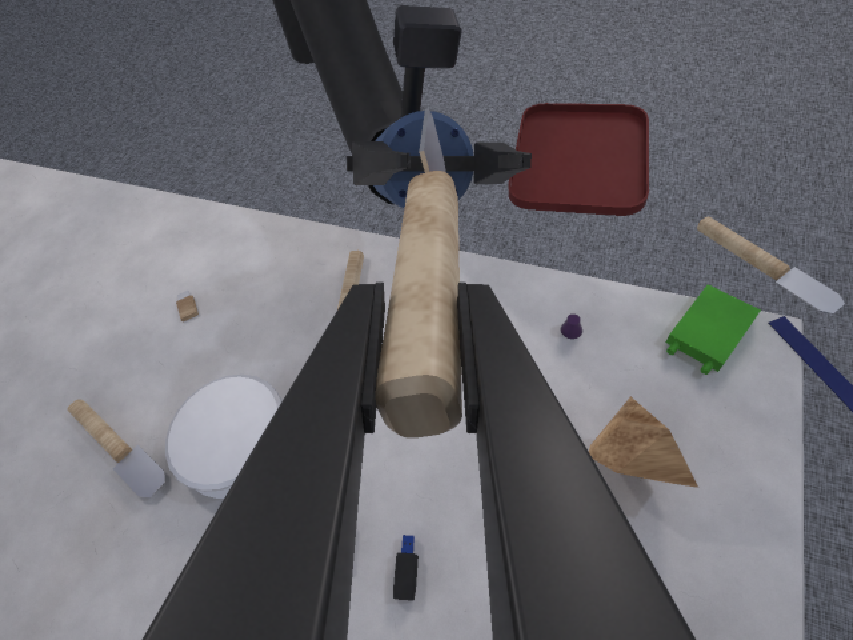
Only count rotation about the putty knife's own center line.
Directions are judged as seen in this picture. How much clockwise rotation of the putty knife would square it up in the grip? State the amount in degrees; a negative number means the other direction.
+16
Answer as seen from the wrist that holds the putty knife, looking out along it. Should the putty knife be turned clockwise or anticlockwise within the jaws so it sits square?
Clockwise
